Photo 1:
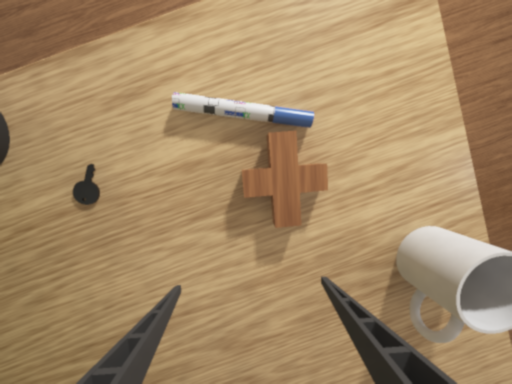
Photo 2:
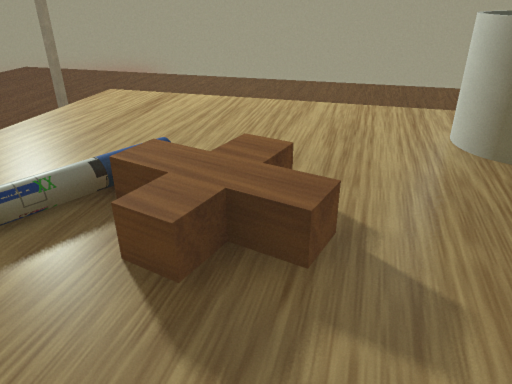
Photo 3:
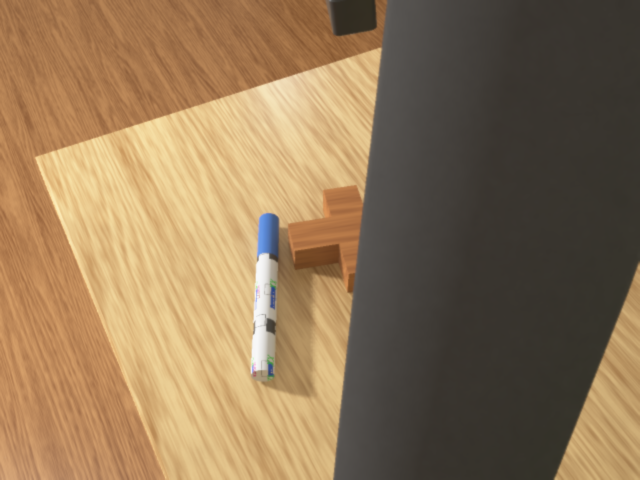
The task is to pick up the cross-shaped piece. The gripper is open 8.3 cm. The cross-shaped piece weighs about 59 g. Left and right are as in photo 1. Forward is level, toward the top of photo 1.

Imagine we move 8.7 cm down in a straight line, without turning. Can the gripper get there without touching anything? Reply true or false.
true
